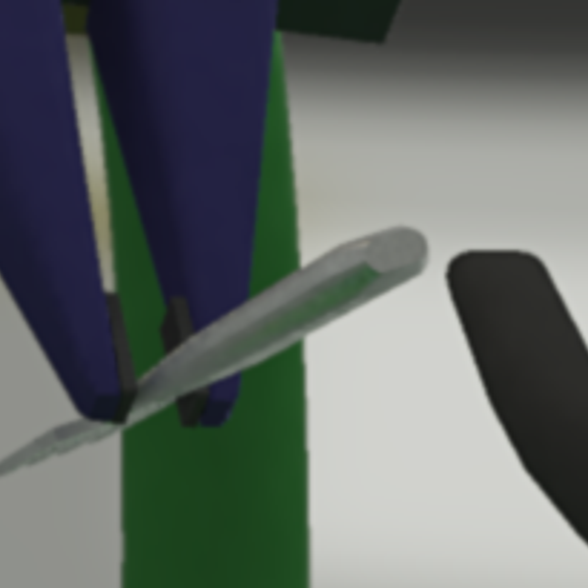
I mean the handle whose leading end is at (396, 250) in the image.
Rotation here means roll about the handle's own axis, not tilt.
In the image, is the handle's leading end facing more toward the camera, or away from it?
Toward
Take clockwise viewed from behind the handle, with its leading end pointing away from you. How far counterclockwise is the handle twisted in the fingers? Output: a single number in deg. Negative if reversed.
-21
